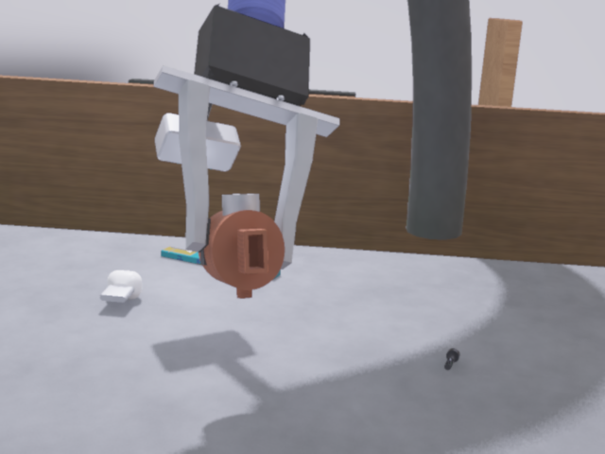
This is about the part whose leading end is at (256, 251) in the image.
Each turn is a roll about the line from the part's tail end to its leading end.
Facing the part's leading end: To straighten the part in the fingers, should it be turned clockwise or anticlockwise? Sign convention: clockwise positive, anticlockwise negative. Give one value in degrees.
15
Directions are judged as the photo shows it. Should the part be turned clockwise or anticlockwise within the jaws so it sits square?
Clockwise
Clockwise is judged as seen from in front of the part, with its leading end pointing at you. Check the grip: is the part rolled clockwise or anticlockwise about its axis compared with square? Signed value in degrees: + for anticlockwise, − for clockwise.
15
